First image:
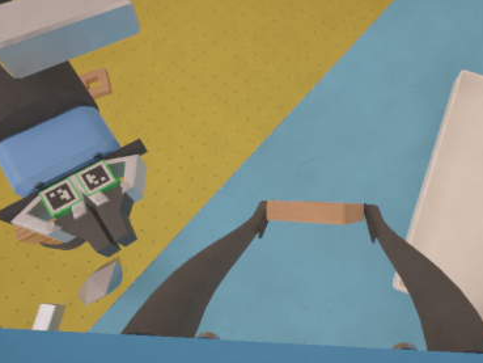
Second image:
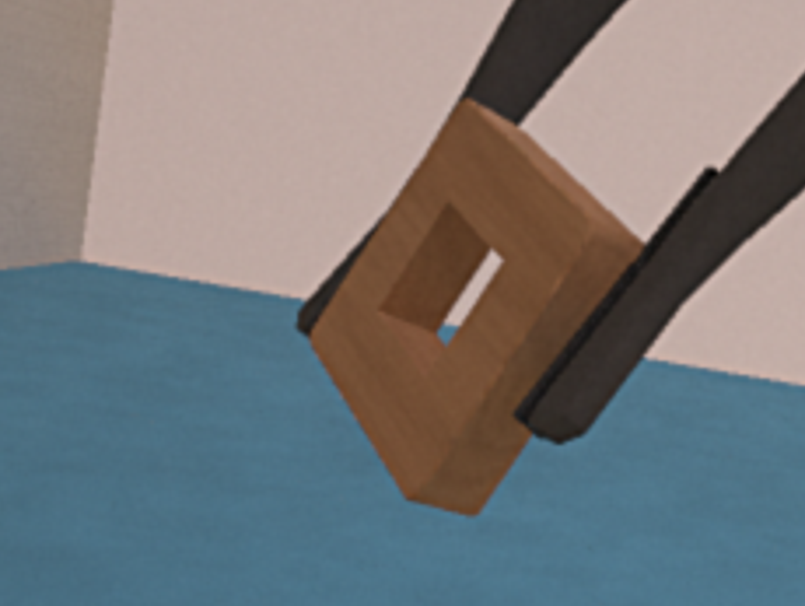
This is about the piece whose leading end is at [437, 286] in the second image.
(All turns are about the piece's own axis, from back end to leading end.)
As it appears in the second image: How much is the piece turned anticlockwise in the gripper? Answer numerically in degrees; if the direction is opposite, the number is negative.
-19

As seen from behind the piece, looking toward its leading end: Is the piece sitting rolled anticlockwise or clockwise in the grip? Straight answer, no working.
Anticlockwise

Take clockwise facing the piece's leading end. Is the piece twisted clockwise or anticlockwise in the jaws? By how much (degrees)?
Clockwise, 19°

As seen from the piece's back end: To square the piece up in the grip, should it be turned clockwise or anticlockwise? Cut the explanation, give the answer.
Clockwise
